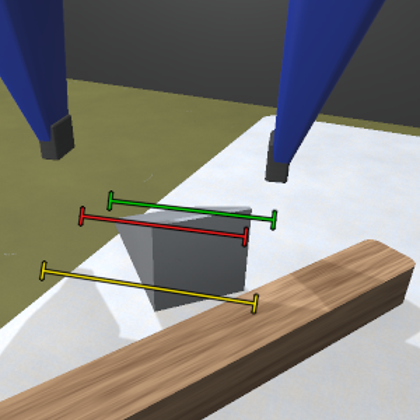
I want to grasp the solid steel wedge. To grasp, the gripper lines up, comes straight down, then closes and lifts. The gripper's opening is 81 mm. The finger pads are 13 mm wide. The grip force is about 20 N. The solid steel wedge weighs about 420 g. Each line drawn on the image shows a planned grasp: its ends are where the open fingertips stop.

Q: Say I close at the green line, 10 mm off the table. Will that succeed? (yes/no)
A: no
